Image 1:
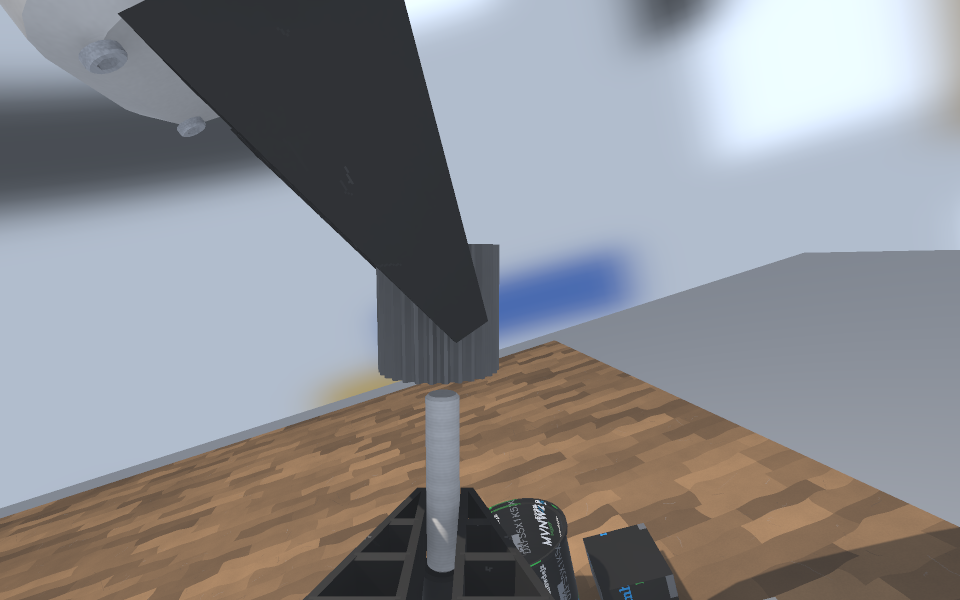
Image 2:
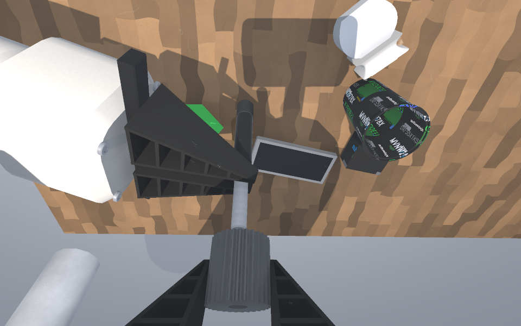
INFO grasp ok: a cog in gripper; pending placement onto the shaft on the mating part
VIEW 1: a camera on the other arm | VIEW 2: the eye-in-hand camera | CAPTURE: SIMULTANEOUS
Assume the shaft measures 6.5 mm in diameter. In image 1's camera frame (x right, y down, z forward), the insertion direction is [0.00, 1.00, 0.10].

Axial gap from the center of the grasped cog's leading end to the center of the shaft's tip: 4.5 mm
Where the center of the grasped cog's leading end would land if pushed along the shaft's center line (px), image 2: (241, 229)
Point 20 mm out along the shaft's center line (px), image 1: (441, 288)
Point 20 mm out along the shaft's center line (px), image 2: (235, 282)
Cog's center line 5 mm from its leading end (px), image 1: (439, 342)
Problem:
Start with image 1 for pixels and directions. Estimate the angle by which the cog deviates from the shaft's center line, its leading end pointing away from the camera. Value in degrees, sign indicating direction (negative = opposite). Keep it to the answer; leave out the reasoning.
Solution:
0
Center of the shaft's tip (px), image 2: (238, 229)
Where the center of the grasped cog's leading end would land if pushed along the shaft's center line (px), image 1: (439, 391)
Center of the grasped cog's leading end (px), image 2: (241, 240)
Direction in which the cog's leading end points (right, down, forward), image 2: [0.00, -0.79, 0.62]
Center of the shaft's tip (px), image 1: (442, 393)
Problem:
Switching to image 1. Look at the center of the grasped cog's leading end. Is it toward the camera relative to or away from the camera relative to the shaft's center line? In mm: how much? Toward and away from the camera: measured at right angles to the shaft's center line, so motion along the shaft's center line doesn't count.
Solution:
1.1 mm away
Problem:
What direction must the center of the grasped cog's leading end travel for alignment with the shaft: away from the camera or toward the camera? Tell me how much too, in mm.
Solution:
1.1 mm toward
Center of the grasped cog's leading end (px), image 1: (439, 368)
